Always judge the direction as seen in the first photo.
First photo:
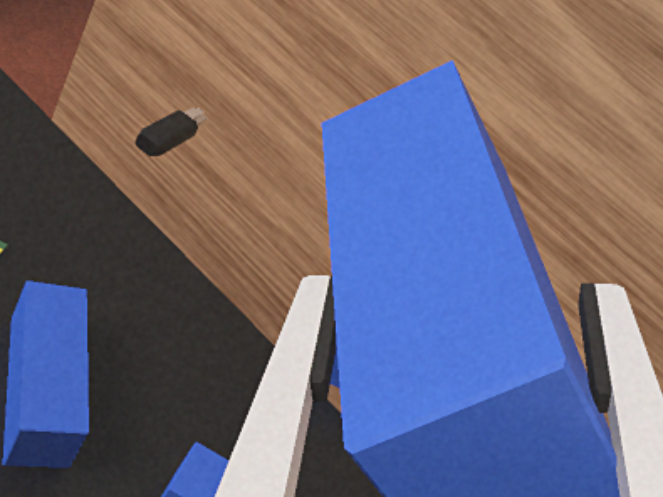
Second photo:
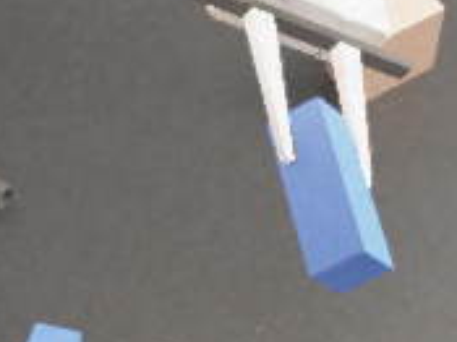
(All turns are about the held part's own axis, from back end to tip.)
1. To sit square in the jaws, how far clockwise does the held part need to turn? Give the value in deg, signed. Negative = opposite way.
24

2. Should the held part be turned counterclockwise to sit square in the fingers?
no
